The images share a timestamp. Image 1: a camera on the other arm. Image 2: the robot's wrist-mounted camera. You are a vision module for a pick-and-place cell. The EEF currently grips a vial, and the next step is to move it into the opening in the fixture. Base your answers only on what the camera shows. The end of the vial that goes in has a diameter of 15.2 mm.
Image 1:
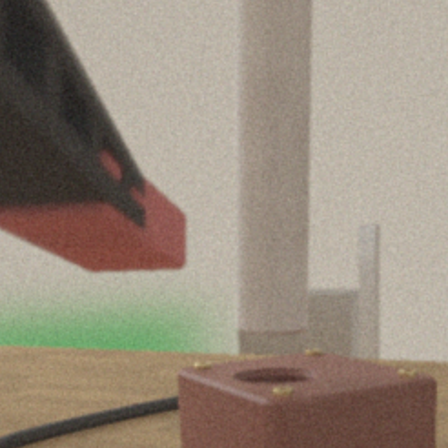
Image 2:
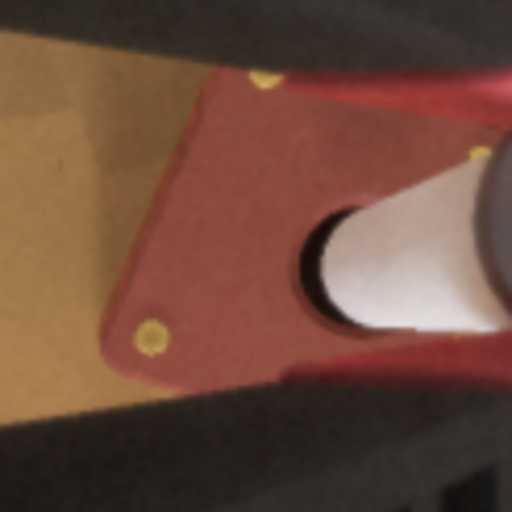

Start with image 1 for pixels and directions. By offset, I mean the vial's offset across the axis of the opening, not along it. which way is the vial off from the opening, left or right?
left
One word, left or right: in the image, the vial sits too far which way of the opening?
left
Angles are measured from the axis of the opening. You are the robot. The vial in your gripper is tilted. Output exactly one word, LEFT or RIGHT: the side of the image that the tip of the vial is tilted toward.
LEFT
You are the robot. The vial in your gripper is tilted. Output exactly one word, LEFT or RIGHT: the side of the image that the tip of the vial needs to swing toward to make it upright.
RIGHT
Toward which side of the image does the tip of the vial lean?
Left
